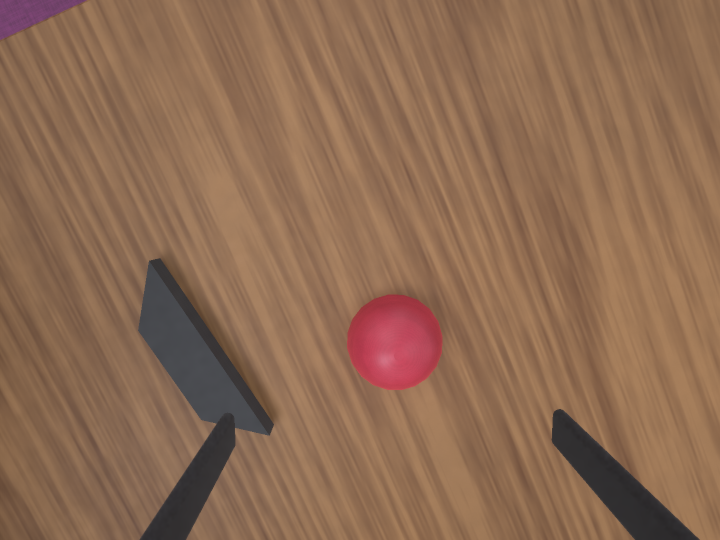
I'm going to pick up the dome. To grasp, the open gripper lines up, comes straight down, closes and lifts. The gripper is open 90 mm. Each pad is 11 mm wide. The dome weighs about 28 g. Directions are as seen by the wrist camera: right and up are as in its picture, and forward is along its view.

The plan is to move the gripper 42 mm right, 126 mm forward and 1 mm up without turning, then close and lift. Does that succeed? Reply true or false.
false
